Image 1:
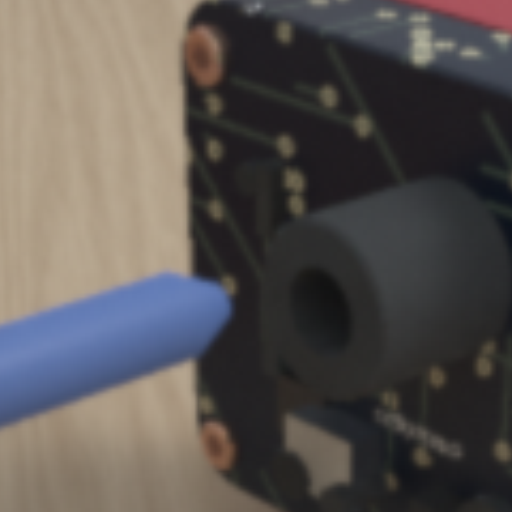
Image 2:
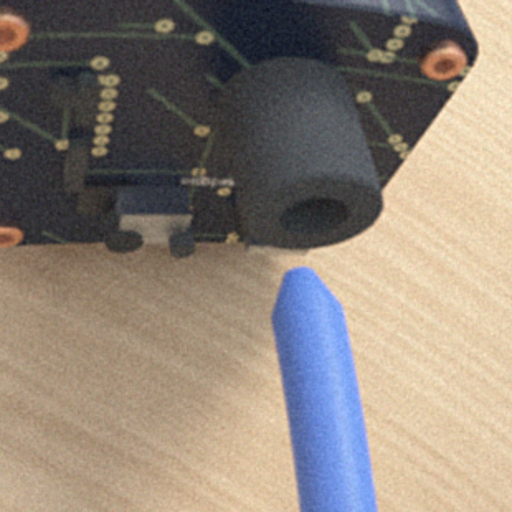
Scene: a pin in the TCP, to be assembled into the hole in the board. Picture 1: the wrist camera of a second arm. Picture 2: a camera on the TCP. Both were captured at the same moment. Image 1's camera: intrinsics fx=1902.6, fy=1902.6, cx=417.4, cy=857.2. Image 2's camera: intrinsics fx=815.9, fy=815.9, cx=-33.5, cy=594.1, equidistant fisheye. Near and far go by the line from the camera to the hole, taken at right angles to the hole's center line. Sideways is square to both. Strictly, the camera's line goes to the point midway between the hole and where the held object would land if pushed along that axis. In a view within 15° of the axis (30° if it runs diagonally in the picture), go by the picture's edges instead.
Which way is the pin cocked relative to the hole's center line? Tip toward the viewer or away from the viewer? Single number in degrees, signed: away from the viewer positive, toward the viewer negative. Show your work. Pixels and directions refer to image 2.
Tip at (298, 274)
20 mm back along its center line: (332, 461)
If it were straight, that would be at (332, 461)
The difference has a component of 0.0 px away from the viewer
At about 2.35 px/mm, that's 0.0 / 2.35 = 0.0 mm
Its rear end leans asin(0.0 / 20) = 0° that way
Final answer: 0
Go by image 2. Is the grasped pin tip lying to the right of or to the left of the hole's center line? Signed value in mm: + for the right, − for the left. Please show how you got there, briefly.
Tip at (298, 274), hole at (314, 216)
Gap along the axis ≈ 8.3 mm
Pushed straight in, it lands at (283, 206)
Its miss has a component of 27.7 px to the left
Scale that way ≈ 9.02 px/mm
Offset = 27.7 / 9.02 = 3.1 mm
Final answer: -3.1
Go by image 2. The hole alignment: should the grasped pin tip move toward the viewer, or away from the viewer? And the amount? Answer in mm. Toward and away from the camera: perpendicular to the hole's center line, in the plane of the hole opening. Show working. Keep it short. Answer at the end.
Image 2: tip at (298, 274), hole at (314, 216)
Image 1: tip at (217, 302), hole at (320, 312)
Let g be the gap along the axis, d the offset away from image 2's camera, and s the offset to the right in image 2
s ≈ -3.1 mm
In image 2 it looks 5.5 mm out along the axis: 0.87 g + 0.49 d + 0.01 s = 5.5
In image 1 it looks -3.7 mm across the axis (down is positive): 1.0 d + 0.07 s = -3.7
Solving: g = 8.3 mm, d = -3.5 mm
Final answer: Away, 3.5 mm
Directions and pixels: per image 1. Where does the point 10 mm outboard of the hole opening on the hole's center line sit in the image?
(235, 342)
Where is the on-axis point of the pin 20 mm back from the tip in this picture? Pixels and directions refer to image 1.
(30, 366)
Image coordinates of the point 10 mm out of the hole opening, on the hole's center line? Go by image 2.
(333, 297)
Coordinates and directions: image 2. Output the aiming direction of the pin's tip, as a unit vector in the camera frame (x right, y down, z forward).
[-0.05, -0.99, 0.10]
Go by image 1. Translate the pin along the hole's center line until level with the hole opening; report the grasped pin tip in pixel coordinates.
(287, 279)
